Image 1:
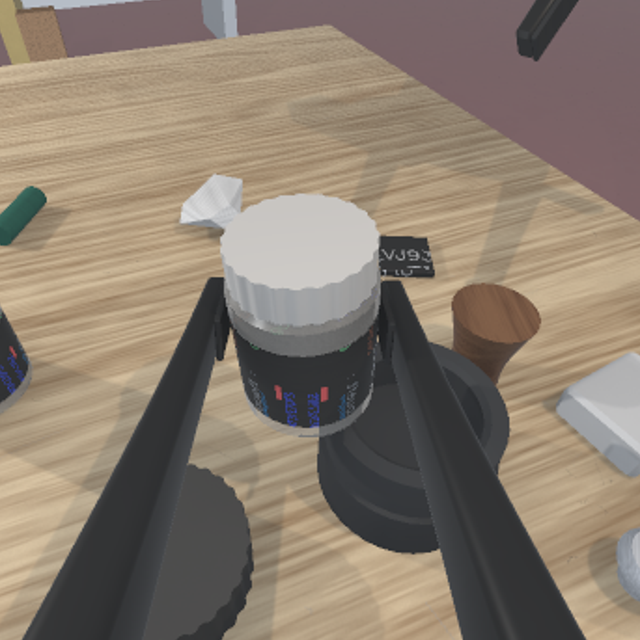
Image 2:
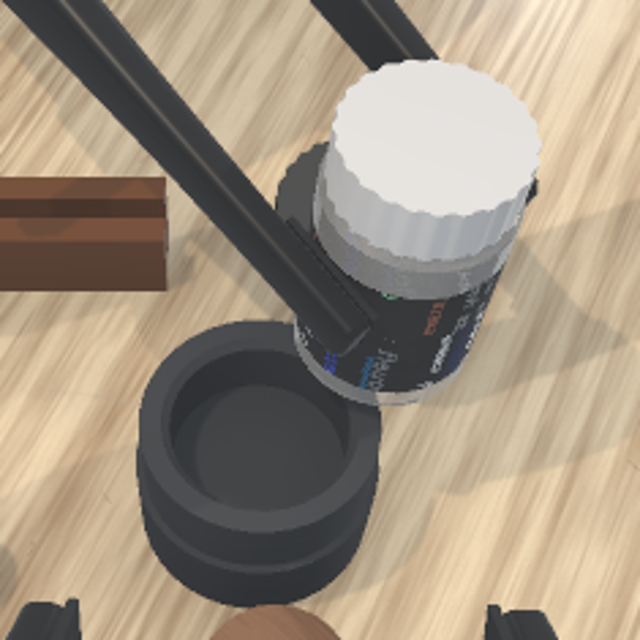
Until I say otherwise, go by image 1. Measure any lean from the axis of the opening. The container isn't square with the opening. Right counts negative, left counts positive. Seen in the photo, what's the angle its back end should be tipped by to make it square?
-3°
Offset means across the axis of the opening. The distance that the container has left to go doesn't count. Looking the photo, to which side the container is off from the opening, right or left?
Left
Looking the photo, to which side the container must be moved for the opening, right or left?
Right
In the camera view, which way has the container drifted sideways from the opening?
To the left
